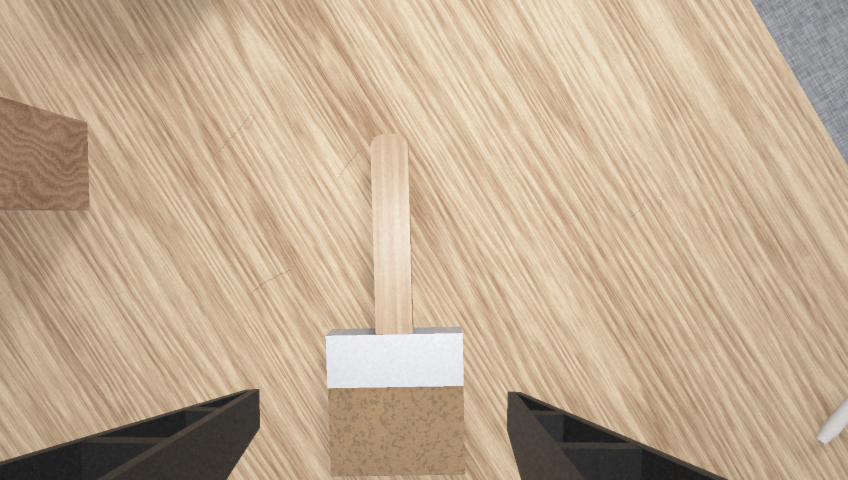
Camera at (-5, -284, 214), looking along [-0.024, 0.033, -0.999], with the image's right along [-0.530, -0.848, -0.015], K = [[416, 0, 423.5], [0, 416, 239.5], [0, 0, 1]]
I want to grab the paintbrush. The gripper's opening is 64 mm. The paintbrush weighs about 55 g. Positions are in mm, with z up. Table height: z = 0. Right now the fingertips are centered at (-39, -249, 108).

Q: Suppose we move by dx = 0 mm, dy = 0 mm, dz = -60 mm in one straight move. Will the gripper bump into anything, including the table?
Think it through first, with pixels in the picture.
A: Path of the gripper's tip: (382, 409) to (399, 343)
Height above the table: 108 mm to 48 mm
Nothing is in the way.
Answer: No

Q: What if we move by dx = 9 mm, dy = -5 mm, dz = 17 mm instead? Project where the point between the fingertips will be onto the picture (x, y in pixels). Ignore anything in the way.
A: (370, 395)

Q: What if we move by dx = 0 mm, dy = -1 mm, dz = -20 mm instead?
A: (392, 379)

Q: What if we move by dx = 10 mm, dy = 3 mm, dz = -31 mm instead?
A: (371, 347)

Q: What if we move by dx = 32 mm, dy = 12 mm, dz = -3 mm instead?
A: (281, 328)

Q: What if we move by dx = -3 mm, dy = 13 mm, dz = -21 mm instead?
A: (360, 408)

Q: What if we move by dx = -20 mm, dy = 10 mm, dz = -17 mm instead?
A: (395, 458)
